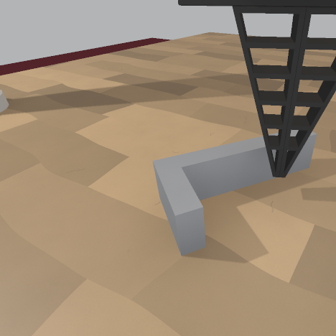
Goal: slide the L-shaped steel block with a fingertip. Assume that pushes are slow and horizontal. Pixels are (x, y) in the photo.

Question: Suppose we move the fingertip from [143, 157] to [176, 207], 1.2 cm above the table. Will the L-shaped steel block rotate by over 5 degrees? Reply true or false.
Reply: true
